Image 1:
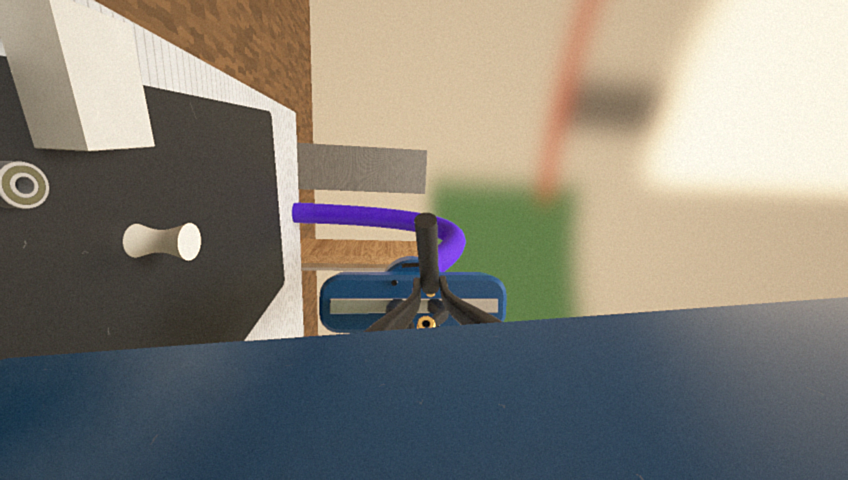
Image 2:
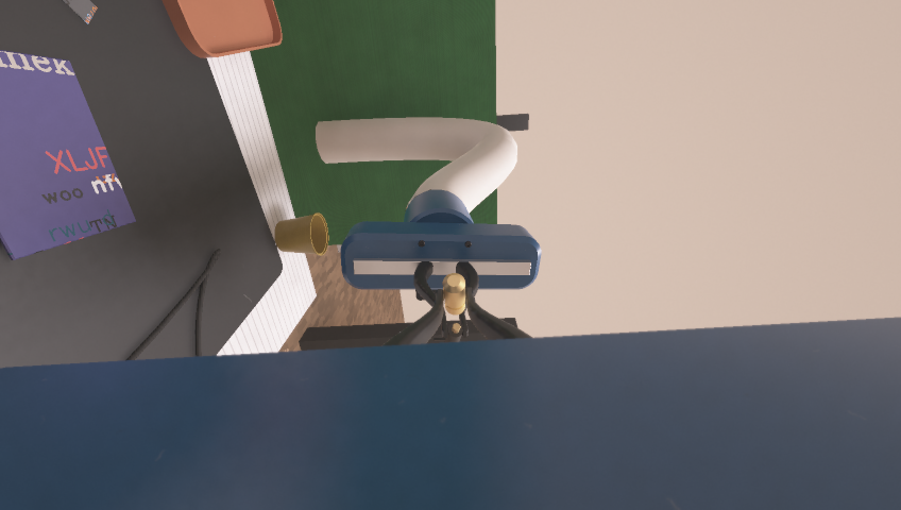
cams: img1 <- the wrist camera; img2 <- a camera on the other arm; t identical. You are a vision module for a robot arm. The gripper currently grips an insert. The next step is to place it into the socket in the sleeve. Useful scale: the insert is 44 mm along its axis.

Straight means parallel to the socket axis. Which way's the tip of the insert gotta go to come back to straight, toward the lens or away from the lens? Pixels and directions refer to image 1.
Toward

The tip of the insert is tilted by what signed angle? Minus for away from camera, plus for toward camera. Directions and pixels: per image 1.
-2°

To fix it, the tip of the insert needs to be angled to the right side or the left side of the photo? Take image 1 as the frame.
It needs to be angled to the left side.

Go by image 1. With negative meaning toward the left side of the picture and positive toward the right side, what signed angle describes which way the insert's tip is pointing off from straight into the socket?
+7°

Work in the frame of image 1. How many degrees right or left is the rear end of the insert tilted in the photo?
7° left.
